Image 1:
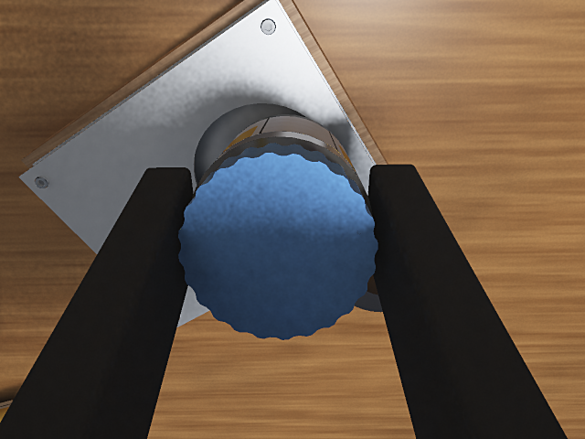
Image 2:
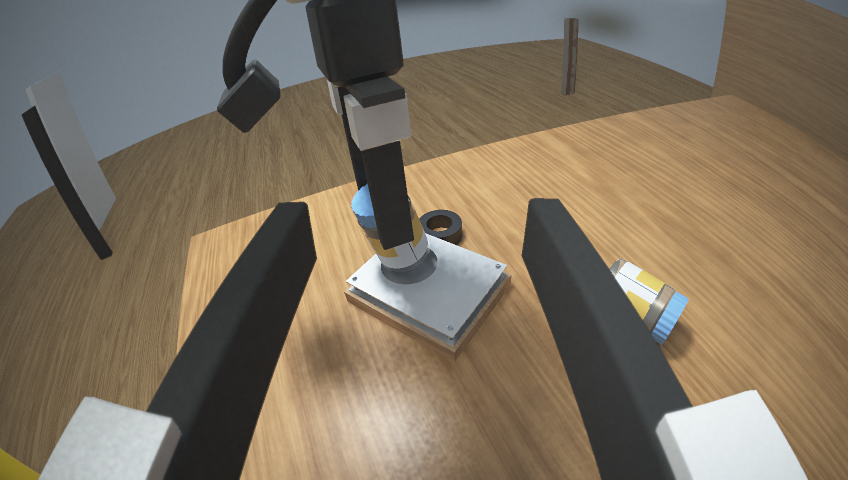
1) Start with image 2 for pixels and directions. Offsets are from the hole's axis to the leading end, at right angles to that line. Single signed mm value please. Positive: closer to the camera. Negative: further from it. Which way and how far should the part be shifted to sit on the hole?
7.3
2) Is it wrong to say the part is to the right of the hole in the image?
Yes
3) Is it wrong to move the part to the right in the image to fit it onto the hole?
No
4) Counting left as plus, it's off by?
1.2 mm
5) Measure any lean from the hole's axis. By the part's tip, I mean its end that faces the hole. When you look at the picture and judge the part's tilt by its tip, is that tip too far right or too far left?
The tip is too far right.
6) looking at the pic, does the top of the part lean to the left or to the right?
left
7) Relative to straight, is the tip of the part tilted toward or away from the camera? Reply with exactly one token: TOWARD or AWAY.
AWAY
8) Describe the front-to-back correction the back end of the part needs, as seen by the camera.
Leaning away from the camera
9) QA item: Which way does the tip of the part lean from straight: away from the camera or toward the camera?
The tip leans 5° away from the camera.
